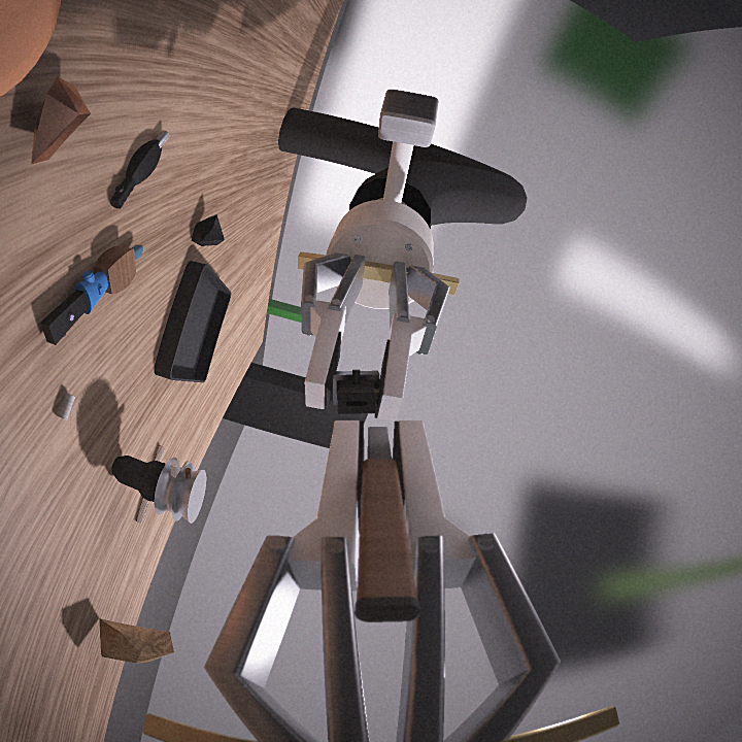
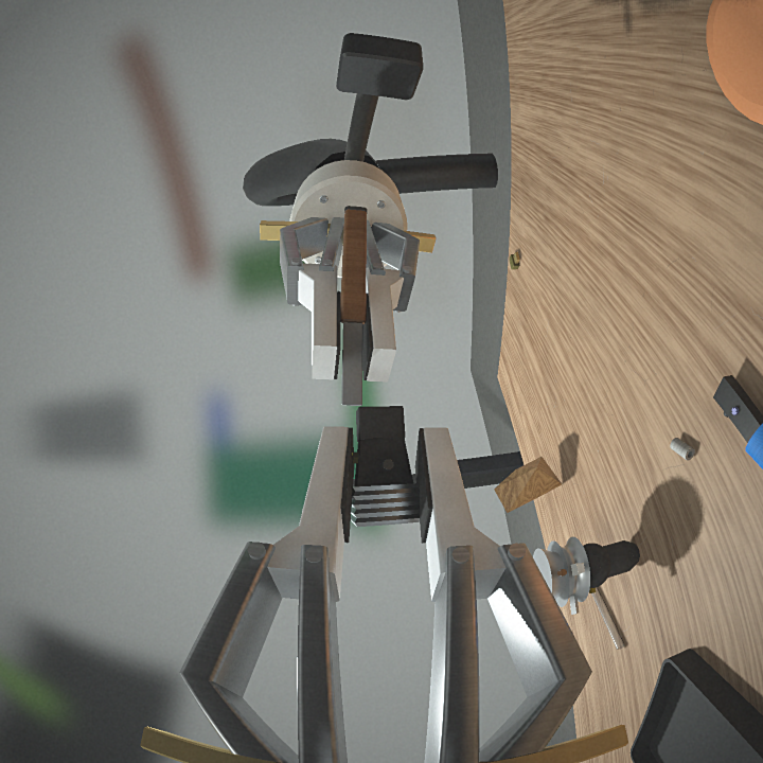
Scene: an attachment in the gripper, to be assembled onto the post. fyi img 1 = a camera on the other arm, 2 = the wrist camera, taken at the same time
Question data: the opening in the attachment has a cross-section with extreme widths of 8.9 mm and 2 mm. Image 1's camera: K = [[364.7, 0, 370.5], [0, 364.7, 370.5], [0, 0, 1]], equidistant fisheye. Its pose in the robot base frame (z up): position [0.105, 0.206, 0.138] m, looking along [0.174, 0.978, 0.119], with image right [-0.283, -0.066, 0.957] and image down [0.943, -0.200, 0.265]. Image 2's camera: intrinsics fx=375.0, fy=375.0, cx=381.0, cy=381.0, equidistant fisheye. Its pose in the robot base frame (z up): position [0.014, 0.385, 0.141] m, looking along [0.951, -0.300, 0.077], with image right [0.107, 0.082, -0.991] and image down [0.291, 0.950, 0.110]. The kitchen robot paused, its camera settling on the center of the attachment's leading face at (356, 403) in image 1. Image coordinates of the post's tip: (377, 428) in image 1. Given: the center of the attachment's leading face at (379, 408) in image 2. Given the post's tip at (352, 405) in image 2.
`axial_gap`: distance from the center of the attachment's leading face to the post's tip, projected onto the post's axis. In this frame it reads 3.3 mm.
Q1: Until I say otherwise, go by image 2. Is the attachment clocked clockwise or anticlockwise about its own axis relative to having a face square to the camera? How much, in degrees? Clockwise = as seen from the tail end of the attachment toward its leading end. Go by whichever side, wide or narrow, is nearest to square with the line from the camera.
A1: clockwise, 11°
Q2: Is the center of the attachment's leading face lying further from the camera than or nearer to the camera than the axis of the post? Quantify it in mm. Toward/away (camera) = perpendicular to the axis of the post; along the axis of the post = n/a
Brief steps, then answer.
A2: Image 2: leading end at (379, 408), post at (352, 405)
Image 1: leading end at (356, 403), post at (377, 428)
Let g be the gap along the axis, d the offset away from image 2's camera, and s the offset to the right in image 2
s ≈ 10.2 mm
In image 2 it looks 1.2 mm out along the axis: 0.97 g + 0.23 d - 0.01 s = 1.2
In image 1 it looks 10.8 mm out along the axis: 0.33 g - 0.93 d + 0.18 s = 10.8
Solving: g = 3.3 mm, d = -8.5 mm
Answer: nearer, 8.5 mm
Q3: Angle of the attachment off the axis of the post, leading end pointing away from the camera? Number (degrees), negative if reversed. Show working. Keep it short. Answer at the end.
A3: If it were straight, the attachment would be seen about 77° from end-on
It's seen about 79° from end-on
Its tail end leans 79 - 77 = 2° further from the camera, so its leading end points nearer to the camera
Answer: -2
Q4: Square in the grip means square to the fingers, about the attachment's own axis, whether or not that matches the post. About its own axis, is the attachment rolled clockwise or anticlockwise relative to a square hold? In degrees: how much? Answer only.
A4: clockwise, 10°
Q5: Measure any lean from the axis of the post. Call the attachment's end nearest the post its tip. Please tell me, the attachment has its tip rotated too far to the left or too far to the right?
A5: Too far to the left.
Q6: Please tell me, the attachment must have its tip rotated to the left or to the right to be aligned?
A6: To the right.
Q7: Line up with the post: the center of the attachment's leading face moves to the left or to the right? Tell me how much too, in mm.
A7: left, 10.2 mm
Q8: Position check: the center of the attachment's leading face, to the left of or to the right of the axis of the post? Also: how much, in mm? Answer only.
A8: right, 10.2 mm
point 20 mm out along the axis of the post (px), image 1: (377, 414)
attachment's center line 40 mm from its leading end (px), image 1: (356, 384)
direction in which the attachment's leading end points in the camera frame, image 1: [0.04, 0.16, -0.99]
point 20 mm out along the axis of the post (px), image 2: (352, 456)
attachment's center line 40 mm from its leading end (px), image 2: (385, 519)
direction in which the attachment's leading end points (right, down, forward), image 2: [-0.05, -0.96, 0.27]
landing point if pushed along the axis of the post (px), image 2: (379, 400)
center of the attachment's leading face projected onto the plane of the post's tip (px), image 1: (356, 405)
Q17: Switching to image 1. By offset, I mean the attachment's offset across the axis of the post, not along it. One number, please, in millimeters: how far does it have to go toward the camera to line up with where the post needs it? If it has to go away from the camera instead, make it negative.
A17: -9.5 mm
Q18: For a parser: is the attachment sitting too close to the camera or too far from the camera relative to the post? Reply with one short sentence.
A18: It is too close to the camera.
